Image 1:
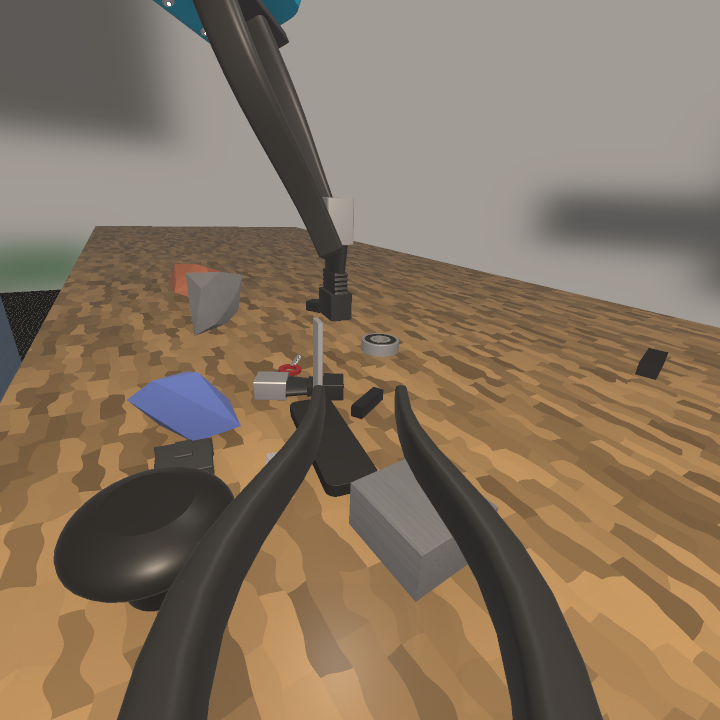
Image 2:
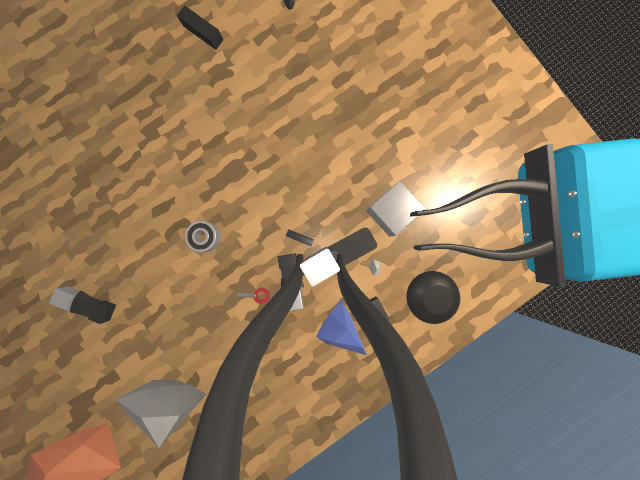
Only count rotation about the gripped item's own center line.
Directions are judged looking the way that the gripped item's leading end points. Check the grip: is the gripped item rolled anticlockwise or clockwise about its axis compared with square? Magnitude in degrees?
31° anticlockwise

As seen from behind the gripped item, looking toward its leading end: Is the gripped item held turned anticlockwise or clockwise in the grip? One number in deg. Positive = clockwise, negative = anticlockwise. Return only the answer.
-31
